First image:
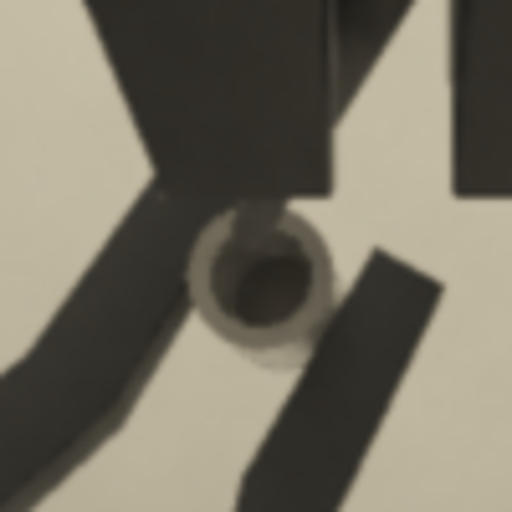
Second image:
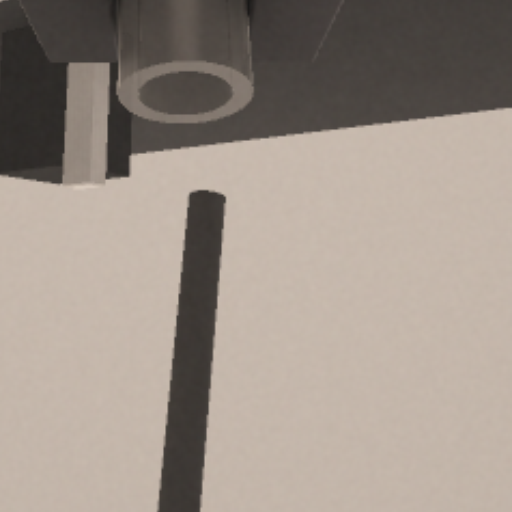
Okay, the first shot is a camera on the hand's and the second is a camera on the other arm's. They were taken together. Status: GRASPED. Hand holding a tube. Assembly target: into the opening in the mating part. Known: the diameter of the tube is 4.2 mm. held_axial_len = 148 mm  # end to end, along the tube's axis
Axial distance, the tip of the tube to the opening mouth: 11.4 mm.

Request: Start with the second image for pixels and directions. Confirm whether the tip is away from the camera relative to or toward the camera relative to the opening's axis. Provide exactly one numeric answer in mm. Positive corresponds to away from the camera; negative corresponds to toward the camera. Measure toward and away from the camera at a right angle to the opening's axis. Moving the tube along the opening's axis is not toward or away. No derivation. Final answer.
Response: +3.0

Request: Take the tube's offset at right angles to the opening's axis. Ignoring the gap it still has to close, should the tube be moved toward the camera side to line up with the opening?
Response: Yes

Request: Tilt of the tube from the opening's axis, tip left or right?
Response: Right

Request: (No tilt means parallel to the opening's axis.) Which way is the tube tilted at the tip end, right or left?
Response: Right

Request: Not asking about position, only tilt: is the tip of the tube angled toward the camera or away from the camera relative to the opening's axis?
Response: Toward

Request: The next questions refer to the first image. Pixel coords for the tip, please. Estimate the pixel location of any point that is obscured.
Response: [249, 230]

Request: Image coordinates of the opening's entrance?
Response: [261, 276]

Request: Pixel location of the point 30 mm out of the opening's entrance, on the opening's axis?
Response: [237, 246]

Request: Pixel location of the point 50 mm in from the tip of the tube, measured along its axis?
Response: [282, 169]

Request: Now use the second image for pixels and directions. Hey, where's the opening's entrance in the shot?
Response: [185, 94]

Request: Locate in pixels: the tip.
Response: [207, 196]

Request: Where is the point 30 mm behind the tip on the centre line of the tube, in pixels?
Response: [180, 489]

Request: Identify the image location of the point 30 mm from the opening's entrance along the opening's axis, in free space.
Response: [193, 361]

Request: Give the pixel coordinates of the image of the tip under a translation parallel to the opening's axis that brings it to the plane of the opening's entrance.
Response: [203, 105]

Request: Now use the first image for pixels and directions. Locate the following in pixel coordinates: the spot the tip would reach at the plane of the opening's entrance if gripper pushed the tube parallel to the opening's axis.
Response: [257, 243]

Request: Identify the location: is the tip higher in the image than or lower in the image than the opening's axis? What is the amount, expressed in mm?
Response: Higher, 3.6 mm
